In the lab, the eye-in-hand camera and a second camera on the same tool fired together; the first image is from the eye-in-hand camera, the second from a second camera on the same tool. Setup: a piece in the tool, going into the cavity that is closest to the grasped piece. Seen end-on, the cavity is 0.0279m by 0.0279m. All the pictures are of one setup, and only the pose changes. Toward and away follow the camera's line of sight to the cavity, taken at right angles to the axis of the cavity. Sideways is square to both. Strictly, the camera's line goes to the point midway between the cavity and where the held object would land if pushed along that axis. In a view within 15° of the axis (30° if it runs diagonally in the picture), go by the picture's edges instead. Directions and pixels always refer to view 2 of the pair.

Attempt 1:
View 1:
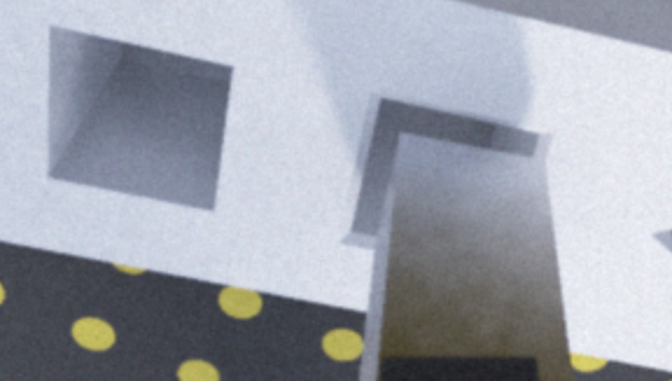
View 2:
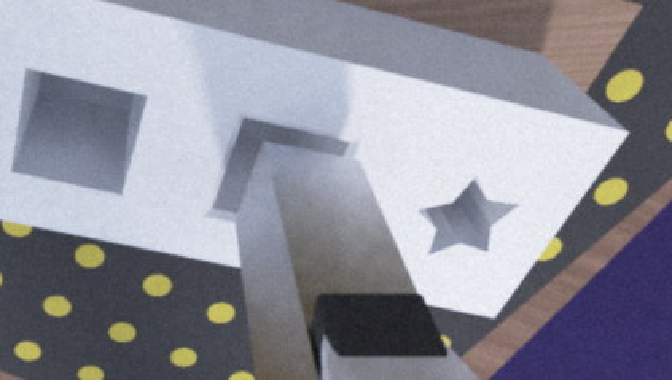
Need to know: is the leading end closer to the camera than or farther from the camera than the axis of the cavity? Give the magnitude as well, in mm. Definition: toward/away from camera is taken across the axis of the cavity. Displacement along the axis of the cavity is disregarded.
0.7 mm closer
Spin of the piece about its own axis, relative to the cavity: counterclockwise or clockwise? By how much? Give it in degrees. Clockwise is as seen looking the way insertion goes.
1° counterclockwise
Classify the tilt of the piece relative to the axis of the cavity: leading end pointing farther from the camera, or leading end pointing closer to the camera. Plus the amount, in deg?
0°
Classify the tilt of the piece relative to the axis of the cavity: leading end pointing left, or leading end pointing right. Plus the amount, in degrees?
0°
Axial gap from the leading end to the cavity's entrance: 8.1 mm

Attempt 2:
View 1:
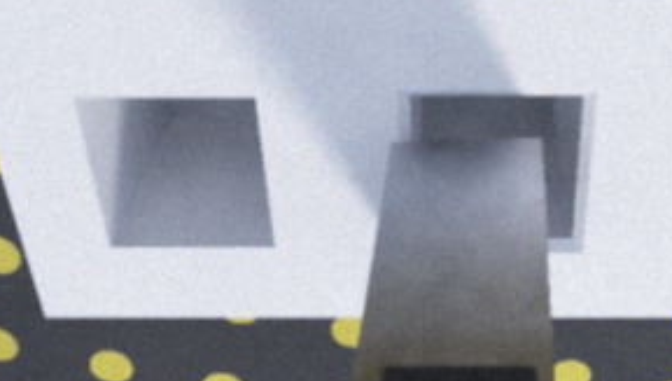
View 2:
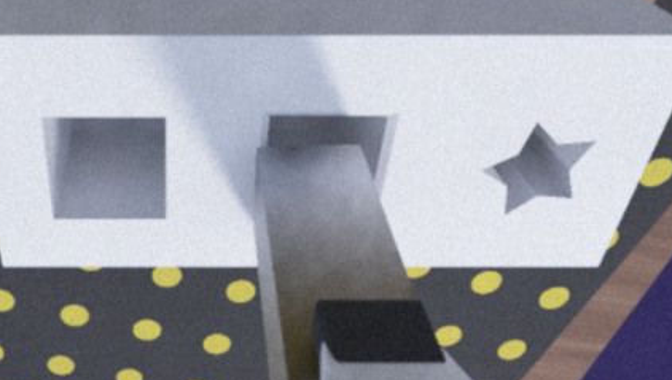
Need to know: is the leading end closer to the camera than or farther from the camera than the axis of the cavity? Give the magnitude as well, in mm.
1.9 mm farther
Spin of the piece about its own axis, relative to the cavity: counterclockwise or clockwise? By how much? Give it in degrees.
3° counterclockwise
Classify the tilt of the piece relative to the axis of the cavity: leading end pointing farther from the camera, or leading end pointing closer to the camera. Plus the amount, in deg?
0°
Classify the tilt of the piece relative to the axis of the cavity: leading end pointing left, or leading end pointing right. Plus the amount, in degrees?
2° right
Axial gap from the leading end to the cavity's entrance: 1.9 mm

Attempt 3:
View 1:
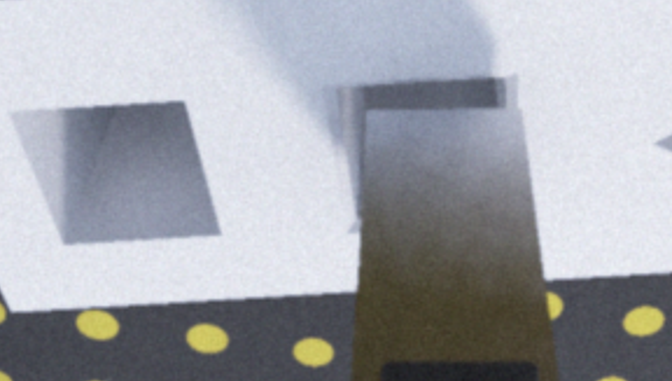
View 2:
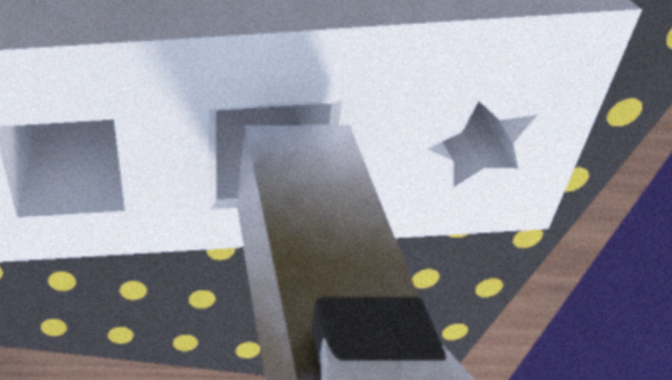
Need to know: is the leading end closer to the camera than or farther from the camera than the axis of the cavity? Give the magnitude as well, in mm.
2.1 mm closer
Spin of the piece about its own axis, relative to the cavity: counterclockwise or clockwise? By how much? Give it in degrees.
3° clockwise
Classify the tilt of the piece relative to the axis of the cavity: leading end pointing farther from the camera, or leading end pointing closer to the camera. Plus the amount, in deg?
0°
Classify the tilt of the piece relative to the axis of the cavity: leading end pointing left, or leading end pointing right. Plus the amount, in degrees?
0°
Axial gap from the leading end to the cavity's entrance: 8.0 mm
